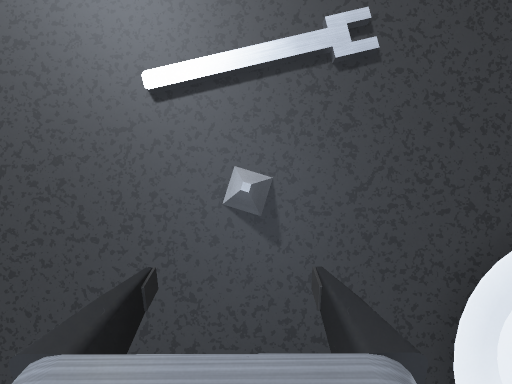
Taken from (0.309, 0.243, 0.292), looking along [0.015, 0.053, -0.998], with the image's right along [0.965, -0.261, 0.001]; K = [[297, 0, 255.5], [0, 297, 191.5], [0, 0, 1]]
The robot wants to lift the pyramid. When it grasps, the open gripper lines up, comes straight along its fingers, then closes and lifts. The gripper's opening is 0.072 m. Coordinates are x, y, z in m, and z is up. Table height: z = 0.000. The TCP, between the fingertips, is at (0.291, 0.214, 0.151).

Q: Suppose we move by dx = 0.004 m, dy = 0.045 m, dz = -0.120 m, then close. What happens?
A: It's held firmly, and lifts cleanly.

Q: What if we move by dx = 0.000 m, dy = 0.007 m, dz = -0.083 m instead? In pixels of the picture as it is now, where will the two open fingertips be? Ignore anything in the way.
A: (191, 242) and (288, 242)

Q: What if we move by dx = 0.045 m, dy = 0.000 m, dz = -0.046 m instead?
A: (251, 241) and (366, 241)
